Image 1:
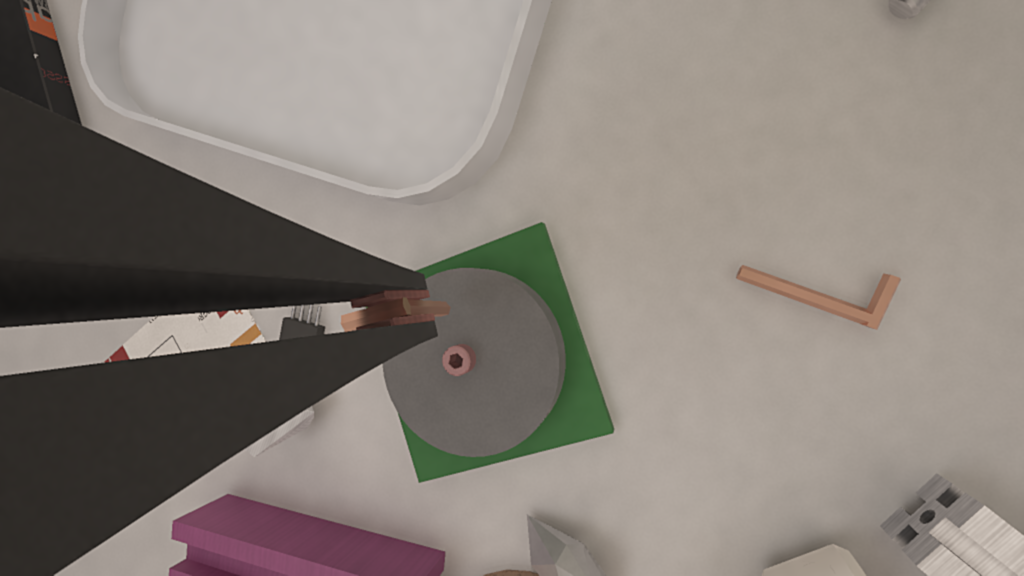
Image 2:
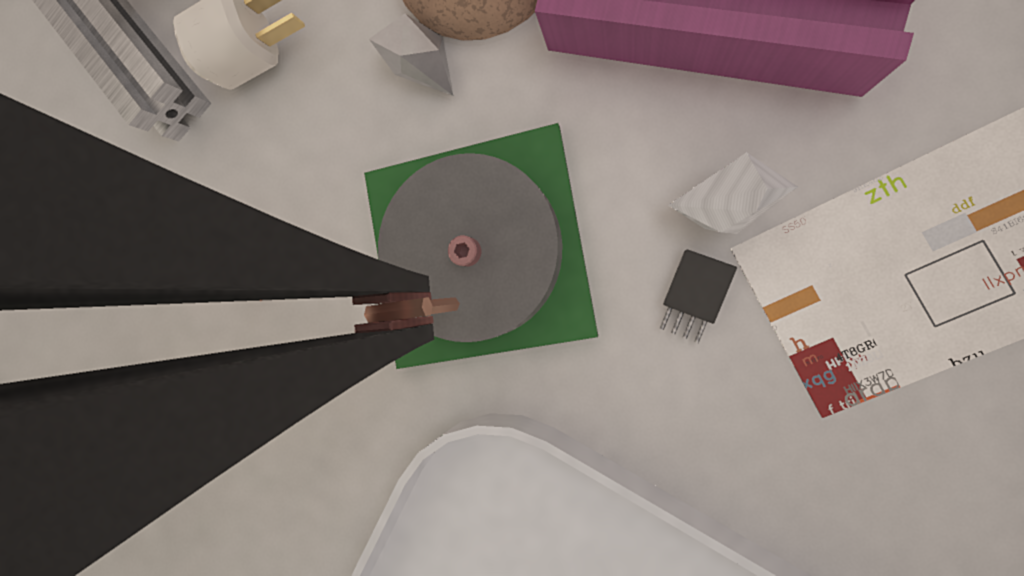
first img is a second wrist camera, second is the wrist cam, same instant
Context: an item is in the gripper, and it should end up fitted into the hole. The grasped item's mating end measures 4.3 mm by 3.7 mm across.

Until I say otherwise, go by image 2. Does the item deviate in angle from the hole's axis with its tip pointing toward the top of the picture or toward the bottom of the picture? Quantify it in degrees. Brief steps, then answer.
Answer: Tip at (453, 304)
30 mm back along its center line: (391, 311)
If it were straight, that would be at (407, 307)
The difference has a component of 5.6 px toward the bottom of the picture
At about 4.47 px/mm, that's 5.6 / 4.47 = 1.3 mm
Its tail end leans asin(1.3 / 30) = 2° that way, so its tip points toward the top of the picture
So: Up, 2 degrees

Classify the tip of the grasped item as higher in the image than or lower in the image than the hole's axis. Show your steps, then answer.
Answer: Tip at (453, 304), hole at (461, 250)
Gap along the axis ≈ 4.9 mm
Pushed straight in, it lands at (459, 303)
Its miss has a component of 53.4 px toward the bottom of the picture
Scale that way ≈ 3.45 px/mm
Offset = 53.4 / 3.45 = 15.5 mm
So: Lower

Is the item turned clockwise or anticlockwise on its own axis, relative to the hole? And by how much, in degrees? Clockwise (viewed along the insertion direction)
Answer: Clockwise, 3 degrees

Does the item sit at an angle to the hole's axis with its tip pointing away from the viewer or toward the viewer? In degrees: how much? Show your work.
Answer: If it were straight, the item would be seen about 20° from end-on
It's seen about 28° from end-on
Its tail end leans 28 - 20 = 8° away from the viewer, so its tip points toward the viewer
So: Toward, 8 degrees
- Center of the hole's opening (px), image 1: (455, 361)
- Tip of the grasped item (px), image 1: (443, 308)
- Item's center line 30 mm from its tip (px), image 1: (405, 308)
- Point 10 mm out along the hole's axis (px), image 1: (441, 366)
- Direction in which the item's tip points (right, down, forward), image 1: [0.15, 0.04, 0.99]
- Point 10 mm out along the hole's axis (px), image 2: (449, 247)
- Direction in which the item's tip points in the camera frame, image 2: [0.36, -0.02, 0.93]
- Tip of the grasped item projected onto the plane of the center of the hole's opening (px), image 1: (450, 308)
